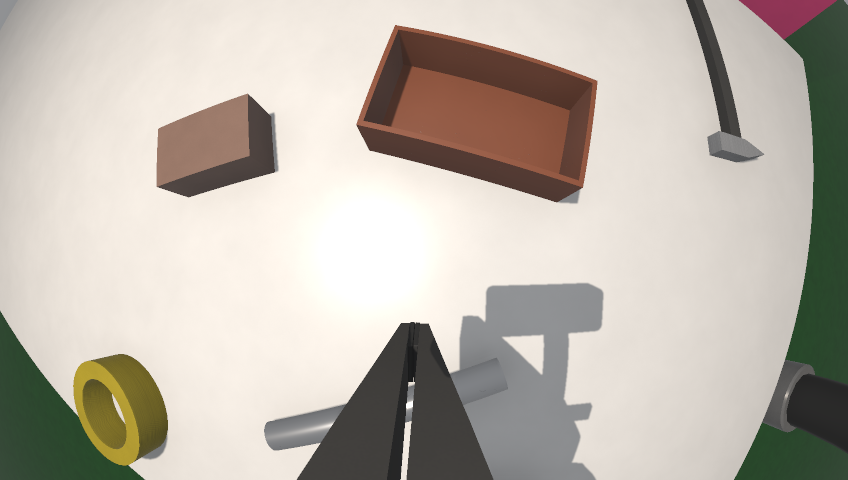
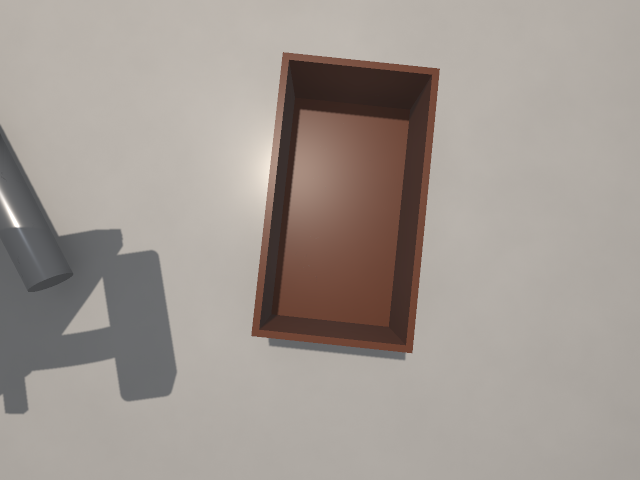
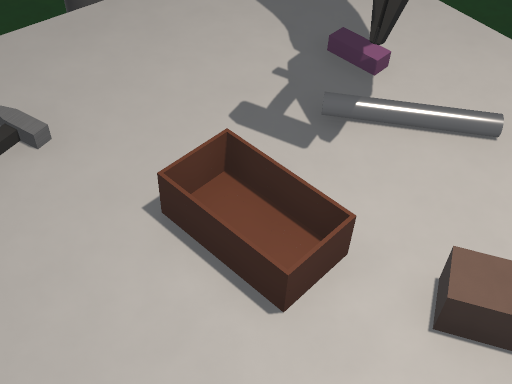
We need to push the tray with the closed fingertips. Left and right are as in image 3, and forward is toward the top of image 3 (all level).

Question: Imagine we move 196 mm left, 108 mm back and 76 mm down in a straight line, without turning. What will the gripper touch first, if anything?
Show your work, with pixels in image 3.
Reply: Path of the gripper's tip: [376, 43] to [156, 179]
Height above the table: 145 mm to 69 mm
Nothing is in the way.
Answer: Nothing
